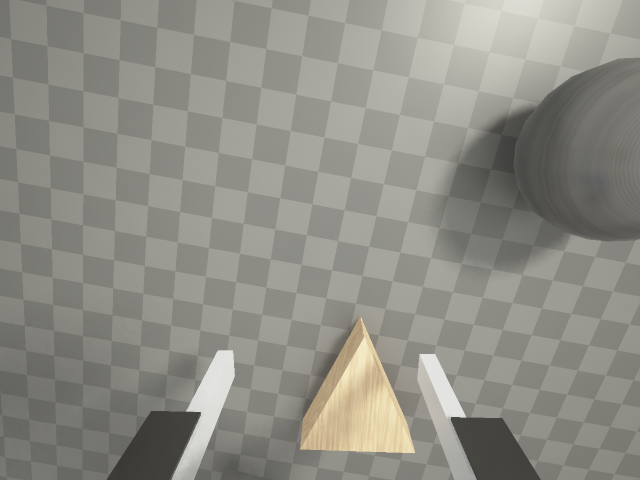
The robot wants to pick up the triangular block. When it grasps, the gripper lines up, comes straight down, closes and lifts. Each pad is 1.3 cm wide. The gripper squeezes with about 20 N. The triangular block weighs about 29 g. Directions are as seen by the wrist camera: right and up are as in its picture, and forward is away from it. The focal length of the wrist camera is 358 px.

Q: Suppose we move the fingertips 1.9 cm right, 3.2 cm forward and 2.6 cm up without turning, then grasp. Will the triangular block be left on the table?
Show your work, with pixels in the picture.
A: Open fingertips: (284, 292) and (436, 294)
Their height above the table: 0.5 cm
Way in: clear.
Between the pads: nothing. They close 1.0 cm to the side of it.
Answer: Yes.

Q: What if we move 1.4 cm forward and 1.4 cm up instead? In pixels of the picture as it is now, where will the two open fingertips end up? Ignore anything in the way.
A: (241, 321) and (409, 324)
